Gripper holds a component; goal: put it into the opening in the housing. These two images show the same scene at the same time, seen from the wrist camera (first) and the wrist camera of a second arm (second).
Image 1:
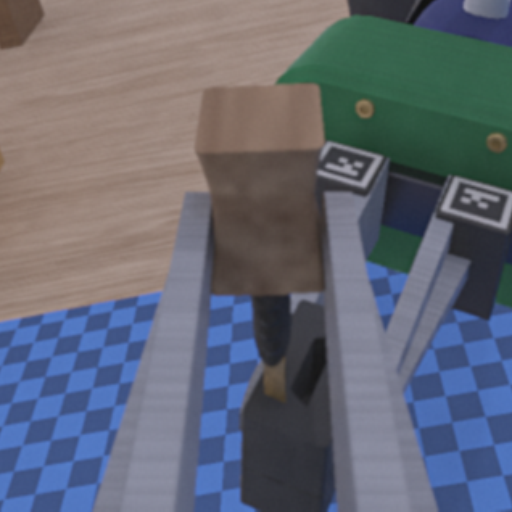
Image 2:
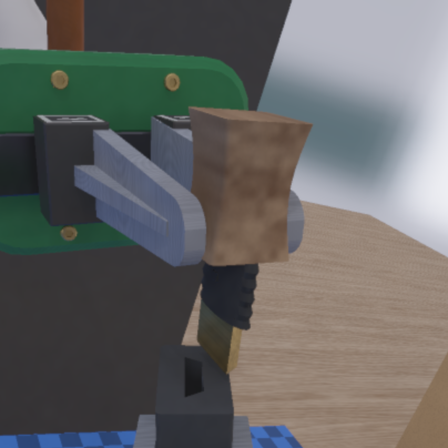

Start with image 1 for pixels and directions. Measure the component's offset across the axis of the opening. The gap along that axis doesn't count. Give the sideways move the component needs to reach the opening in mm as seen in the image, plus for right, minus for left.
+6.4 mm
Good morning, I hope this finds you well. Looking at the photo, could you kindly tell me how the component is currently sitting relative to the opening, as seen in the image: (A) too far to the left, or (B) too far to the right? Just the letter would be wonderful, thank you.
A
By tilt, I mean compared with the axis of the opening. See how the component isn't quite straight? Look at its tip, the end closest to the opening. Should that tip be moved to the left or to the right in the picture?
Left
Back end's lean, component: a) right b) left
b
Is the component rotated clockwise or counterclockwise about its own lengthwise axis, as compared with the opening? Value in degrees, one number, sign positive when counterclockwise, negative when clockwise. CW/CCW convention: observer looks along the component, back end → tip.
23
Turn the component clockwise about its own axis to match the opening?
yes
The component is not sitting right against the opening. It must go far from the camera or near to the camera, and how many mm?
Far from the camera, by 2.7 mm.
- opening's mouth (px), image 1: (312, 366)
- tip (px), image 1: (275, 367)
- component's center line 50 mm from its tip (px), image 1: (260, 116)
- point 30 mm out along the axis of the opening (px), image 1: (324, 233)
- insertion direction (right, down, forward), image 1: [-0.04, 0.88, 0.48]
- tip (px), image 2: (217, 356)
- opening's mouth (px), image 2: (193, 375)
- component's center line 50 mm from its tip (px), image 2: (249, 115)
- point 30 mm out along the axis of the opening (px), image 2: (195, 240)
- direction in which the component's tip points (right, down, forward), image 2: [-0.10, 0.90, 0.42]
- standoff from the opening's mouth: 2.2 mm
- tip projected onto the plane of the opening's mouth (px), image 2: (217, 365)
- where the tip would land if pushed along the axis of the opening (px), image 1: (275, 375)
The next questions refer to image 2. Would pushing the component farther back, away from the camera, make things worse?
Yes
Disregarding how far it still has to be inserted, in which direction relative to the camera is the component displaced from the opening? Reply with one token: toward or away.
away
